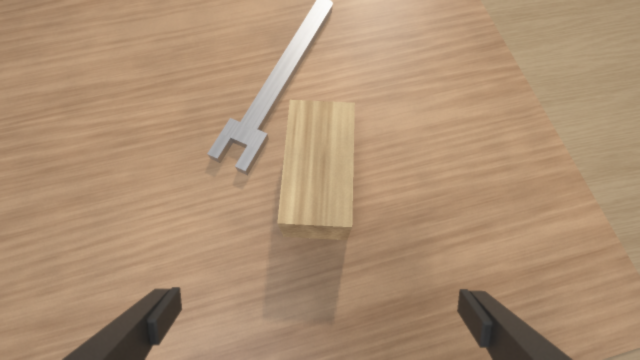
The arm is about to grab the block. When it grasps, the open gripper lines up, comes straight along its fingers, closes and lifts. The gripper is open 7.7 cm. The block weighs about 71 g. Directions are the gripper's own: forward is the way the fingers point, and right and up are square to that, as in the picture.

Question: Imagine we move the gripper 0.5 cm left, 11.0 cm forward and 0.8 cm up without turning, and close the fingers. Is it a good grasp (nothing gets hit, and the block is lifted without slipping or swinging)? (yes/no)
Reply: no
